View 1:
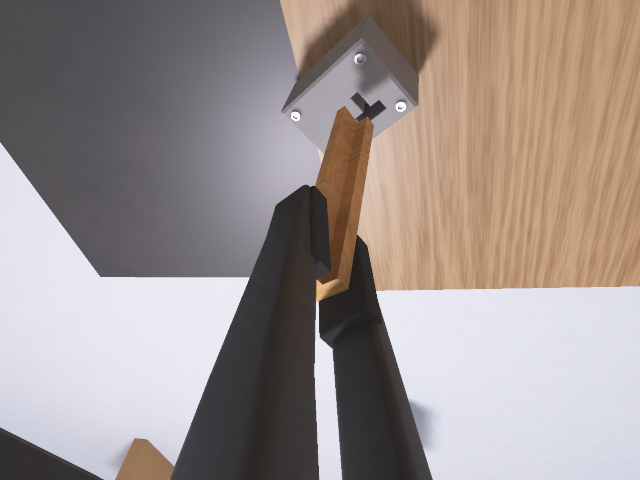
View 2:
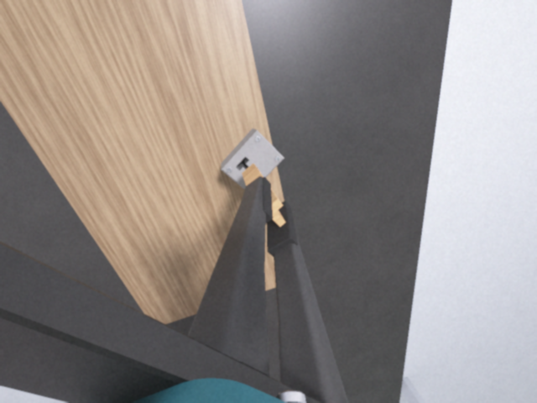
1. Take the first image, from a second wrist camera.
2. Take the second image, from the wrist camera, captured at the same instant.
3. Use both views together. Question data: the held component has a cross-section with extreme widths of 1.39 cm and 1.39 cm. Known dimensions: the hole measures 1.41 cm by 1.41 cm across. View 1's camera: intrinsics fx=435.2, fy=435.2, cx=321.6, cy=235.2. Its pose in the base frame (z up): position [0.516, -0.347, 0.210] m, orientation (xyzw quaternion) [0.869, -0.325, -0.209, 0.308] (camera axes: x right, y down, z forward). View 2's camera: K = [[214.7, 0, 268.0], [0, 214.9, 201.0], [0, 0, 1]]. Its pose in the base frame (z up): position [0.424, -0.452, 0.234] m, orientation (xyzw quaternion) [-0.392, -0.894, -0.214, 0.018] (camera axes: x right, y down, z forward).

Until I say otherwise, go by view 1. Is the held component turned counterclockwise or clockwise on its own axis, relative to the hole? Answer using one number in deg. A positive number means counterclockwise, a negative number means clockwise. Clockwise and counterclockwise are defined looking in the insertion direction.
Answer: -6
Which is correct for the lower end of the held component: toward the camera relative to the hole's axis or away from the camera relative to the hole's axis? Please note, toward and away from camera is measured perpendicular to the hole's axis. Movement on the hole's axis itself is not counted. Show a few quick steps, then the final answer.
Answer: View 1: leading end at (350, 121), hole at (364, 106)
View 2: leading end at (252, 173), hole at (245, 166)
Let g be the gap along the axis, d the offset away from view 1's camera, and s the offset to the right in view 1
s ≈ -4.3 mm
In view 1 it looks 6.8 mm out along the axis: 0.45 g + 0.89 d + 0.02 s = 6.8
In view 2 it looks 8.0 mm out along the axis: 0.24 g - 0.84 d - 0.49 s = 8.0
Solving: g = 18.6 mm, d = -1.7 mm
Answer: toward
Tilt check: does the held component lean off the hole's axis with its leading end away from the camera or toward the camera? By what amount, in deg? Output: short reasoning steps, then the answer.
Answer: Leading end at (350, 121)
50 mm back along its center line: (333, 193)
If it were straight, that would be at (333, 193)
The difference has a component of 0.0 px away from the camera
At about 2.36 px/mm, that's 0.0 / 2.36 = 0.0 mm
Its back end leans asin(0.0 / 50) = 0° that way
Answer: 0°
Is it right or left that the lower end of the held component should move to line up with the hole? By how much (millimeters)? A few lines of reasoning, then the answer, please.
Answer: Leading end at (350, 121), hole at (364, 106)
Gap along the axis ≈ 18.7 mm
Pushed straight in, it lands at (355, 101)
Its miss has a component of 9.6 px left
Scale that way ≈ 2.22 px/mm
Offset = 9.6 / 2.22 = 4.3 mm
Answer: 4.3 mm right
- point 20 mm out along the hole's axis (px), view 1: (359, 128)
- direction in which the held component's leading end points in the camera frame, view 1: [0.16, -0.67, 0.72]
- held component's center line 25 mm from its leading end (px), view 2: (256, 181)
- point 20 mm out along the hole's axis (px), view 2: (248, 171)
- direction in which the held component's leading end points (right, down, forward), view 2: [-0.20, -0.37, 0.91]
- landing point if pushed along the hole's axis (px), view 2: (250, 168)
